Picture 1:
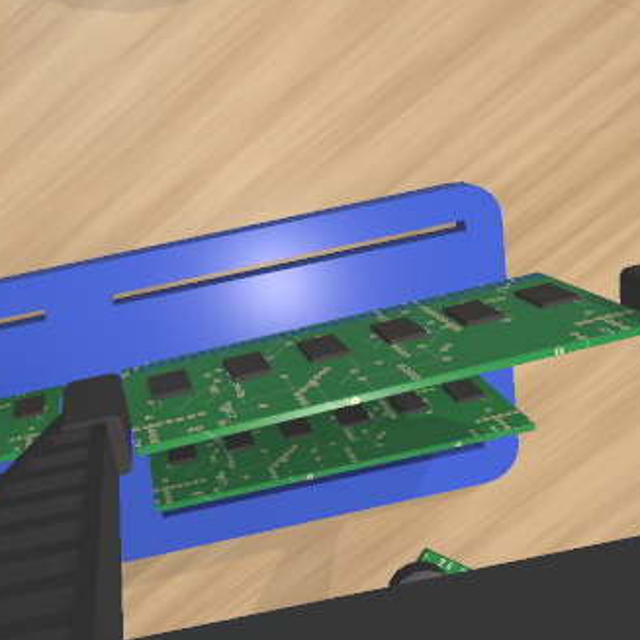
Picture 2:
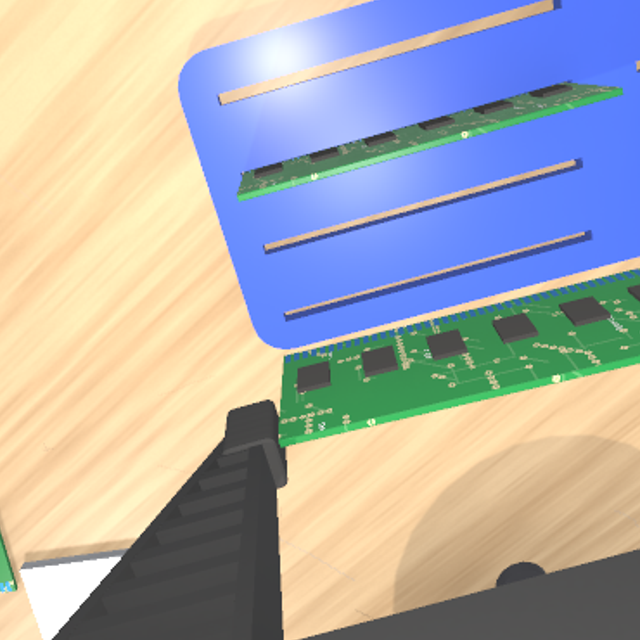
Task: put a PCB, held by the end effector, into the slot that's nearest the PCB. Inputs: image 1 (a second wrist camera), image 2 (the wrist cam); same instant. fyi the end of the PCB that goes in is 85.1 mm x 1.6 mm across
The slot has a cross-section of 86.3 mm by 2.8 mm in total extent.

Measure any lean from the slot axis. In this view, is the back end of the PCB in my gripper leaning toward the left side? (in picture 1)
No
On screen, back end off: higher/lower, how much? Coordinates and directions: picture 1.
Higher, 3°
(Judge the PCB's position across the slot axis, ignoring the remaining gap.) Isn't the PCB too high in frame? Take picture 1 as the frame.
No
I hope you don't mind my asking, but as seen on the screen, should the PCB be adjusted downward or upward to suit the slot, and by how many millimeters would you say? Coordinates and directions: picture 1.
Upward, 2.6 mm
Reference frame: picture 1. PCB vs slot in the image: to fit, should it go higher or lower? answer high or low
high
